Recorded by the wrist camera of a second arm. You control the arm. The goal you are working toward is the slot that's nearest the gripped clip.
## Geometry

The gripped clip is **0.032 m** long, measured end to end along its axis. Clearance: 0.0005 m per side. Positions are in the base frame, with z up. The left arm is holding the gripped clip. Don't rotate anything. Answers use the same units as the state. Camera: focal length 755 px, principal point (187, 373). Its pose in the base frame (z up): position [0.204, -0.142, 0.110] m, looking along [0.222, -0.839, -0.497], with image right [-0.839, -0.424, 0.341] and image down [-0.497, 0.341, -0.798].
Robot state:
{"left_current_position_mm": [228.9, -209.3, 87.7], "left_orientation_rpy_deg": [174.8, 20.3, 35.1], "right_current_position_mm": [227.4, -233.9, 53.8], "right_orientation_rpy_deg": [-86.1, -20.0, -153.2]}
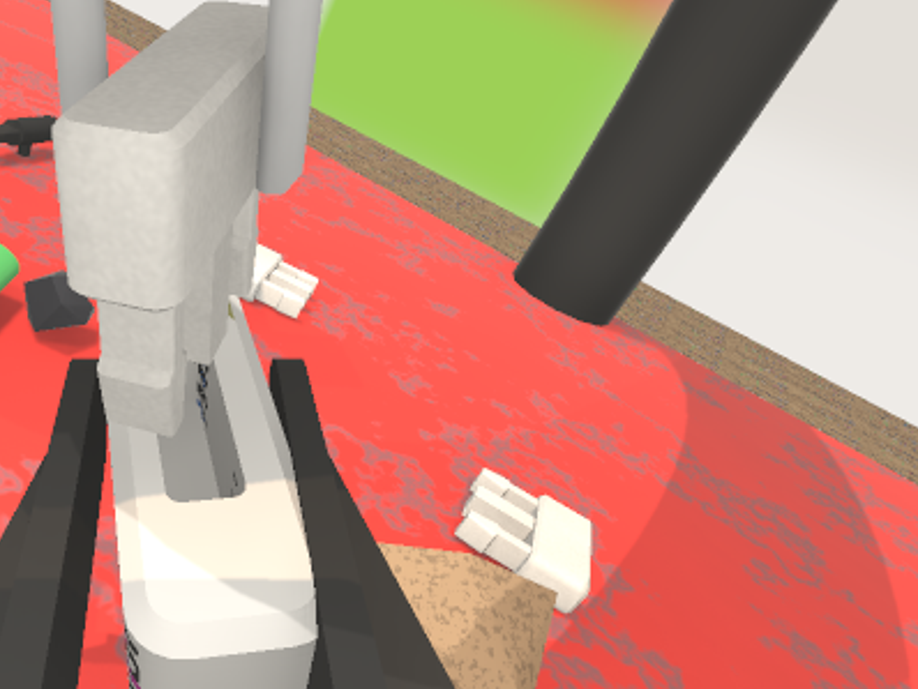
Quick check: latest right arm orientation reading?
[-86.1, -20.0, -153.2]
